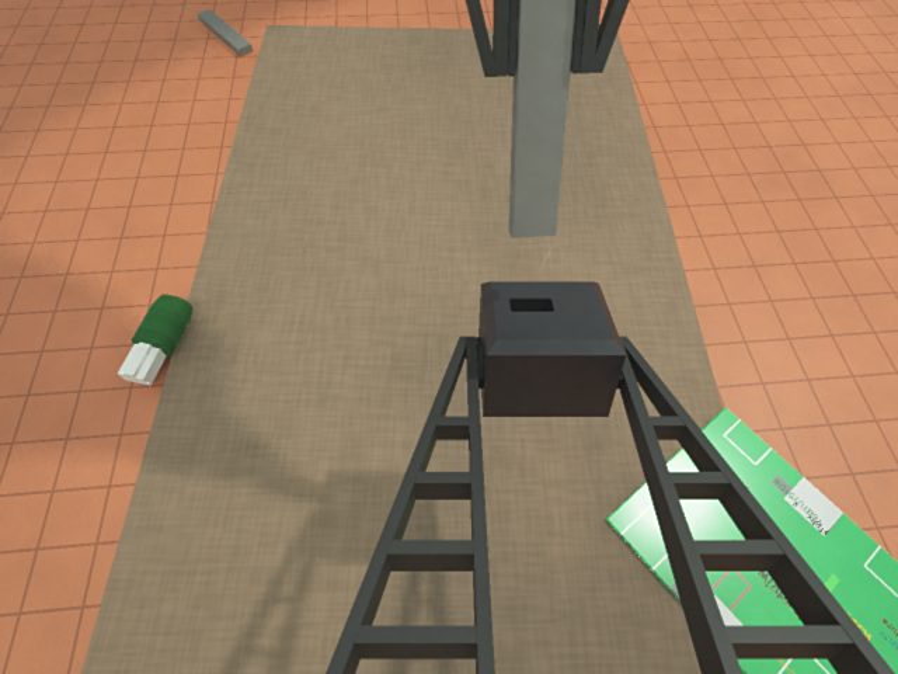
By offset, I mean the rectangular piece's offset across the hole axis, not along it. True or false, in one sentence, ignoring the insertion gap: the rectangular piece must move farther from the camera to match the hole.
False, it must not move farther from the camera.
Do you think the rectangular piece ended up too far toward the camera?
No
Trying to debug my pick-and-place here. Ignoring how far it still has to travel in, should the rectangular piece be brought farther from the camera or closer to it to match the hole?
Closer
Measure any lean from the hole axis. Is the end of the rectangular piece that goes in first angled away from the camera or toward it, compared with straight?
toward
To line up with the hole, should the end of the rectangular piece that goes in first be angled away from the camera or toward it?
away
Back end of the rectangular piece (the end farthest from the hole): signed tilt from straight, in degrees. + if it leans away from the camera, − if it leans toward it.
5°
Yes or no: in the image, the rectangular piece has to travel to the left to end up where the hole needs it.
No
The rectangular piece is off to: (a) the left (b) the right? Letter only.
a
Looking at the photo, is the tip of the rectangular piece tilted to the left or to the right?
To the right.
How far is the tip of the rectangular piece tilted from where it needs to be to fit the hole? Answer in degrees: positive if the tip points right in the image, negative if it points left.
+3°
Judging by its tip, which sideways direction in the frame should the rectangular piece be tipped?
Left
